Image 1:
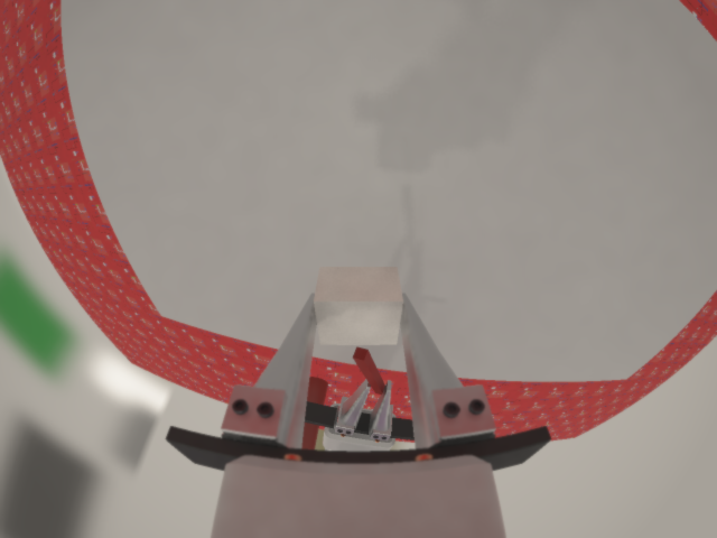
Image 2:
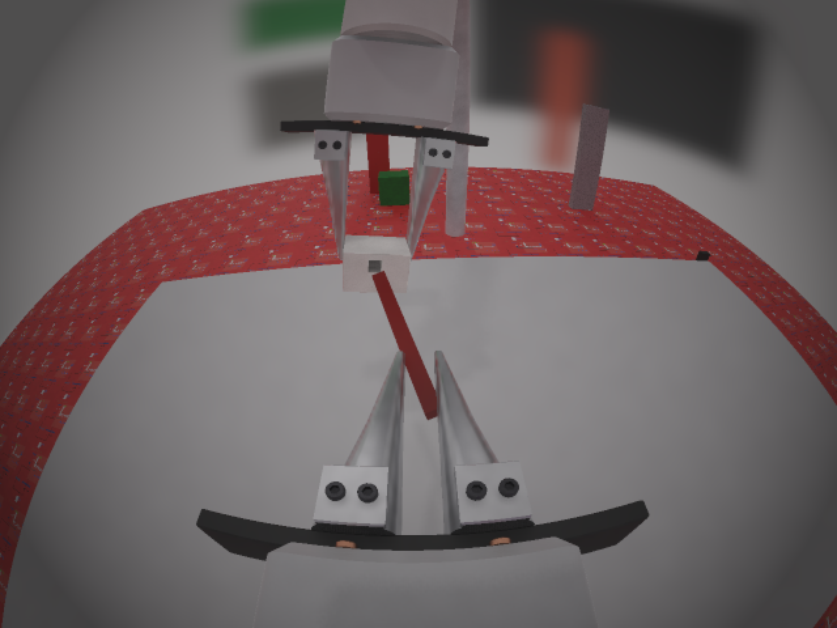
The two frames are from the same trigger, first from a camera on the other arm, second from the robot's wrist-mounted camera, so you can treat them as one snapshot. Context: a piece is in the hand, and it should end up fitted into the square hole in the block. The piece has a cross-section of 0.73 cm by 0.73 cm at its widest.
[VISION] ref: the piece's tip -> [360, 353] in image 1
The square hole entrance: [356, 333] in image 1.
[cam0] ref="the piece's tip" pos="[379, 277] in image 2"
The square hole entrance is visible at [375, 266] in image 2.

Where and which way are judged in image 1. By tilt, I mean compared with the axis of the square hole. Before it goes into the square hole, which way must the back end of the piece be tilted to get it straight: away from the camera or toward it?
The back end must be tilted 13° toward the camera.
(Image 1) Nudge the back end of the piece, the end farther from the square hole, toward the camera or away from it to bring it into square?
Toward the camera
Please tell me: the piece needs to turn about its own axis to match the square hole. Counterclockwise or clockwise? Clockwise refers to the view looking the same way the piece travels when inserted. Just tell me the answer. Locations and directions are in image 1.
Clockwise
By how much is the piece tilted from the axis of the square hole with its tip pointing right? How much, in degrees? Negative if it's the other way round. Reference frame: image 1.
-12
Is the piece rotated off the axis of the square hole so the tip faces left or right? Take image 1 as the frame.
Left
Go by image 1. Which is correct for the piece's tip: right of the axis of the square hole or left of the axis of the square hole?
Right
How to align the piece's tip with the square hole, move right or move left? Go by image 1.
Left
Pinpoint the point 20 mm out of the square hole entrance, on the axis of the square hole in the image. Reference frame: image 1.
[357, 354]
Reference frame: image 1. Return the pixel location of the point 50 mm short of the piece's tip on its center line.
[374, 378]
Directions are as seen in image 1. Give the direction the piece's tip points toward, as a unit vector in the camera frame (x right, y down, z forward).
[-0.21, -0.63, -0.75]
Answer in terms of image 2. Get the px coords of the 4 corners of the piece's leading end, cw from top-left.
[371, 275], [384, 270], [387, 279], [375, 284]
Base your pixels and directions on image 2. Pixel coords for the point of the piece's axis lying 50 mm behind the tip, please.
[407, 347]
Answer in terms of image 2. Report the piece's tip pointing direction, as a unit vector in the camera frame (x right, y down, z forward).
[-0.33, -0.69, 0.64]
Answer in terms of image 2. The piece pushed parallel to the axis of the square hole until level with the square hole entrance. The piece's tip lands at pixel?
[378, 264]
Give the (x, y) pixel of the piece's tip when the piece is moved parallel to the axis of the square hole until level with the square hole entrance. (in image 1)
[360, 335]
